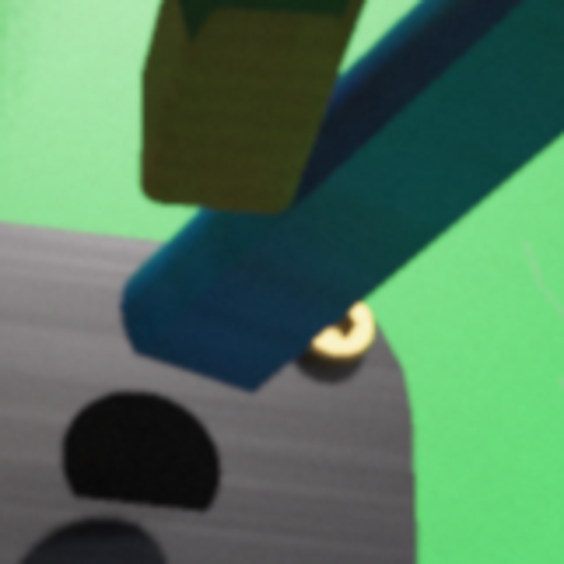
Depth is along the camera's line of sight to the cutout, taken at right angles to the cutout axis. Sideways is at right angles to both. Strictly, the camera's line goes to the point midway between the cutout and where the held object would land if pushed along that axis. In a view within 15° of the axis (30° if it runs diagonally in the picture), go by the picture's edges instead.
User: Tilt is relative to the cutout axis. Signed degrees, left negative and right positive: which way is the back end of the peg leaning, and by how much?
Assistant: +15°

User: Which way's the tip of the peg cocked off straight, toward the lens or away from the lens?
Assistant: Toward

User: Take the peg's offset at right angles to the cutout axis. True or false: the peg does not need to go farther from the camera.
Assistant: True

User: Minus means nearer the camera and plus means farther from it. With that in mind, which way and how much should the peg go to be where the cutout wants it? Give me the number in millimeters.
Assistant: -2.2 mm

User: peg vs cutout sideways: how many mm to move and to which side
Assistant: 1.1 mm, right

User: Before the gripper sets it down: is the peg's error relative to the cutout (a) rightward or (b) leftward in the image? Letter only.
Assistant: b

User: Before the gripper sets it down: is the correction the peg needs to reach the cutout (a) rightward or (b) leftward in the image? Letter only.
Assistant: a
